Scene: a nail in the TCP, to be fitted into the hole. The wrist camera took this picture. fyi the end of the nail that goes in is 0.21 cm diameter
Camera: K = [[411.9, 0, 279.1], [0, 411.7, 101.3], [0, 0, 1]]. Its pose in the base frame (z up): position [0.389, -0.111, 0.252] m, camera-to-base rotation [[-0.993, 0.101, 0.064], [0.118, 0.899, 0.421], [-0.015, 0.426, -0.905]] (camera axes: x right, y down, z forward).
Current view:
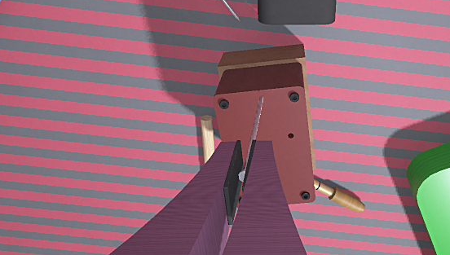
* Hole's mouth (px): (290, 135)
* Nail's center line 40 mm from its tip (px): (254, 133)
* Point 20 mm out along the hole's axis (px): (291, 156)
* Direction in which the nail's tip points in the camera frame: [0.04, -0.41, 0.91]
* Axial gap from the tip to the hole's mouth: 1.8 mm
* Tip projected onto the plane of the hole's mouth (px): (262, 94)
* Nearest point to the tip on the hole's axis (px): (290, 137)
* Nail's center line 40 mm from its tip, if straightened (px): (256, 135)
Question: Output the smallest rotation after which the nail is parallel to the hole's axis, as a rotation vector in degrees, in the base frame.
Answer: [-1, -1, 0]
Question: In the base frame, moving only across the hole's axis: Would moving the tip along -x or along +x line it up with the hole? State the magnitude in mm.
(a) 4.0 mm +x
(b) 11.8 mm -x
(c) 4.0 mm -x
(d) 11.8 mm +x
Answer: b
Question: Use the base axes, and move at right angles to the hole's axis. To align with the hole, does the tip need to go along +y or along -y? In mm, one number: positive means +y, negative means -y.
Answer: 25.8
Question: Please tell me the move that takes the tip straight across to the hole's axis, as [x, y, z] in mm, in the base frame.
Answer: [-11.8, 25.8, 0.0]
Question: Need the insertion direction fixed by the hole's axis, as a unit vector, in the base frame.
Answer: [0.00, 0.00, -1.00]
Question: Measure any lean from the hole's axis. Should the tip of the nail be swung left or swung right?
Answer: It should be swung left.
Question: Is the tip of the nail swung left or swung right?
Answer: It's swung right.
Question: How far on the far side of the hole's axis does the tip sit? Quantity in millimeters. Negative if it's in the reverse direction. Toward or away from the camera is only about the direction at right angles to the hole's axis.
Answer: -23.5
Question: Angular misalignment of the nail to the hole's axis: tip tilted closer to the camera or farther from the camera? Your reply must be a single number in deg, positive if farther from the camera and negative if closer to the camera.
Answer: 1.1
